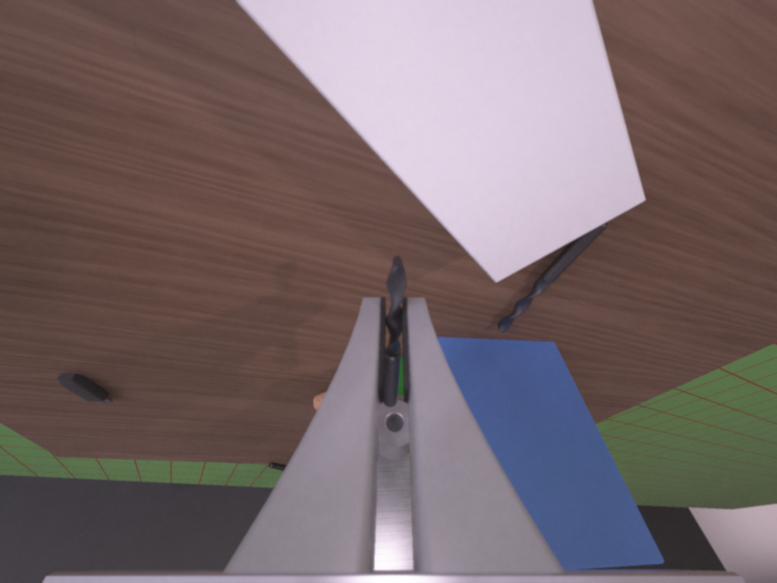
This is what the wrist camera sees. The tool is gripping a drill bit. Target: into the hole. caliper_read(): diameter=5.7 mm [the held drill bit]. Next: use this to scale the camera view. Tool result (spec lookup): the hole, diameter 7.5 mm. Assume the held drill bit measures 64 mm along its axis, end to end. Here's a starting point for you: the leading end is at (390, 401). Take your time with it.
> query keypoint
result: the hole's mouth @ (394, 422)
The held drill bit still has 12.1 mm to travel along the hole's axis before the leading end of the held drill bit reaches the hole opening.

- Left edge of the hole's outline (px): (385, 421)
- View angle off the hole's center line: 19°
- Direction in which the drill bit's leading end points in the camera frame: [-0.04, 0.79, 0.61]
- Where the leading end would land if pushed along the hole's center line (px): (389, 413)
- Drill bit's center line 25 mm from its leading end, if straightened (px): (391, 370)
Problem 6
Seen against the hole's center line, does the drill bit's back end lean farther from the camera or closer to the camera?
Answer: Farther
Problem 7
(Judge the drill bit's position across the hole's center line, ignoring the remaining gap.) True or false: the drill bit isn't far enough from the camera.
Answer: False
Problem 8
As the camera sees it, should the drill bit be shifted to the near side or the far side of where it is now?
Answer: the near side
